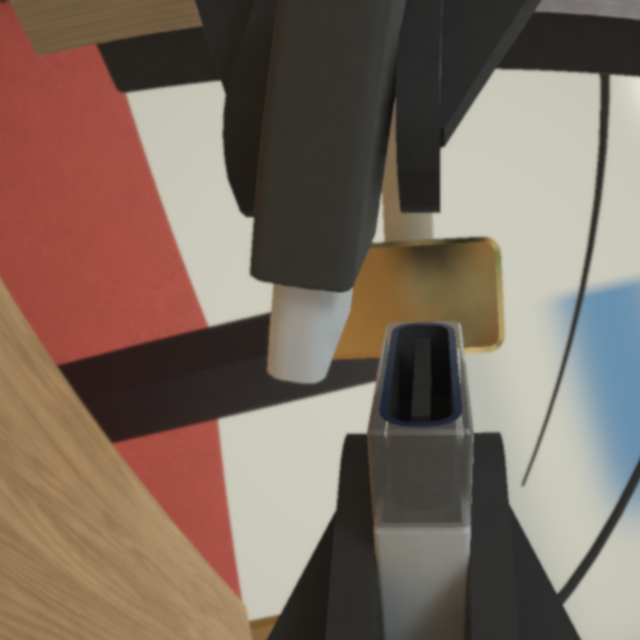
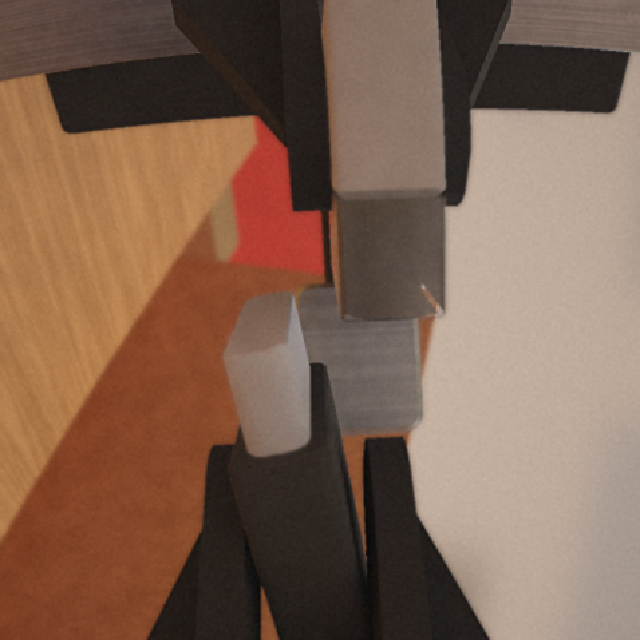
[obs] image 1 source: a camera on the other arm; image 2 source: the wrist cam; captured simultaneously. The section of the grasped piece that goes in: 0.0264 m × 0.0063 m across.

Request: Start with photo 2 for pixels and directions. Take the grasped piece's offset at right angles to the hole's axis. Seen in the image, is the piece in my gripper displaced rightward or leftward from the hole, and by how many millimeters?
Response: Leftward, 13.4 mm

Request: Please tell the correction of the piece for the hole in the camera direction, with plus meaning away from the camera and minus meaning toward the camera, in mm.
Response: +4.9 mm

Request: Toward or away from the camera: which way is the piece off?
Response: Toward the camera

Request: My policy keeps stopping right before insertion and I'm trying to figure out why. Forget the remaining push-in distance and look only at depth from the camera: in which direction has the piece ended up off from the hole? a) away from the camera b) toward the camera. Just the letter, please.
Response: b

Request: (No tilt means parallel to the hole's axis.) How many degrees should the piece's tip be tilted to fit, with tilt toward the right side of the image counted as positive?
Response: 10°
